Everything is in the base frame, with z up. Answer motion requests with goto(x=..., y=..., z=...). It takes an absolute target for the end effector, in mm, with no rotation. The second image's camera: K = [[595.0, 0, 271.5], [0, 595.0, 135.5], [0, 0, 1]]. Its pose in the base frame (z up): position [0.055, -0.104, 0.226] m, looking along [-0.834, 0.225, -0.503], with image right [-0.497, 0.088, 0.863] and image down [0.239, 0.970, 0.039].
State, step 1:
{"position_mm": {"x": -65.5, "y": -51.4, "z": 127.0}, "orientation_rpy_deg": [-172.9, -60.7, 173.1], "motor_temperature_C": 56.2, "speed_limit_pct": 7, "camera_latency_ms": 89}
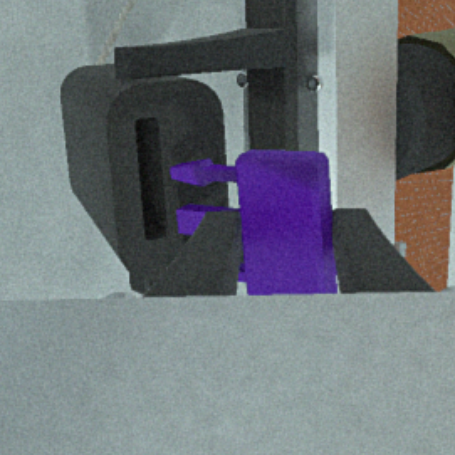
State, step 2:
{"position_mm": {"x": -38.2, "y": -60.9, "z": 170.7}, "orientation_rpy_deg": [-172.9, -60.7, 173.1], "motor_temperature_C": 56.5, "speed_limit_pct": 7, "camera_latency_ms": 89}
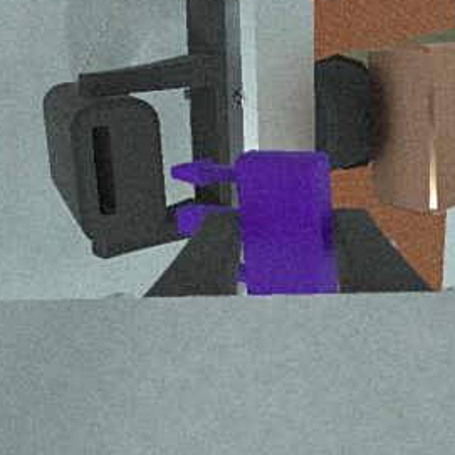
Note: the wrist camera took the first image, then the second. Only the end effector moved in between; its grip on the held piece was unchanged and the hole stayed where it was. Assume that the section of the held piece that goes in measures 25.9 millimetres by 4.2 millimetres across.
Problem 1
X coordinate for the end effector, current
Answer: -38.2
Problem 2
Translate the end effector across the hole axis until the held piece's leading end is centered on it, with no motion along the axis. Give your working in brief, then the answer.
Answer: Now at {"x": -38.2, "y": -60.9, "z": 170.7}
Move by {"x": 4.0, "y": 0.9, "z": -2.5}
x: -38.2 + 4.0 = -34.2
y: -60.9 + 0.9 = -60.0
z: 170.7 - 2.5 = 168.2
So: goto(x=-34.2, y=-60.0, z=168.2)
